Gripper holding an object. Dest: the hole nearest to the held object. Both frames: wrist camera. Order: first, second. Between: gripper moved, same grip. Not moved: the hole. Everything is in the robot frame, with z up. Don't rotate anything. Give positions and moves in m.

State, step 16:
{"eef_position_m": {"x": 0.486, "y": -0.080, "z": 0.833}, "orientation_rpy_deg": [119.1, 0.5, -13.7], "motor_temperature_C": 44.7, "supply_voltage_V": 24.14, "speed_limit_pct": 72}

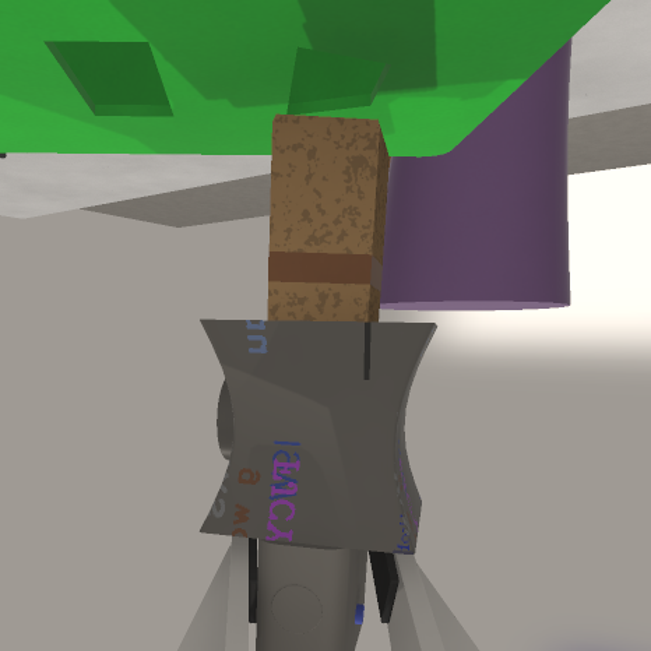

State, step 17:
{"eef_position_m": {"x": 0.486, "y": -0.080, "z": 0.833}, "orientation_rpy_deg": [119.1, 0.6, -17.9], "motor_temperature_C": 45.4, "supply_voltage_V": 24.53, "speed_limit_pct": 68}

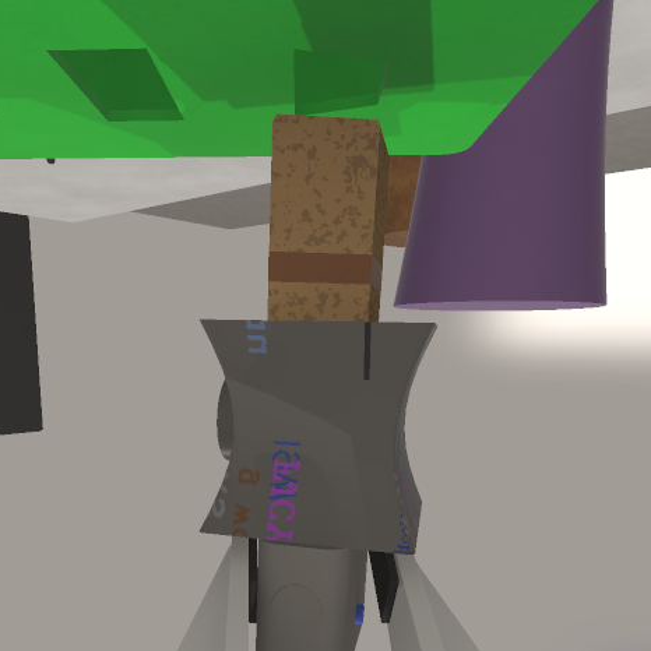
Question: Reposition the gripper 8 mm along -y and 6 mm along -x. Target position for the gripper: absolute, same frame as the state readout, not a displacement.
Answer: {"x": 0.480, "y": -0.088, "z": 0.833}

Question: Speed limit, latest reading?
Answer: 68%
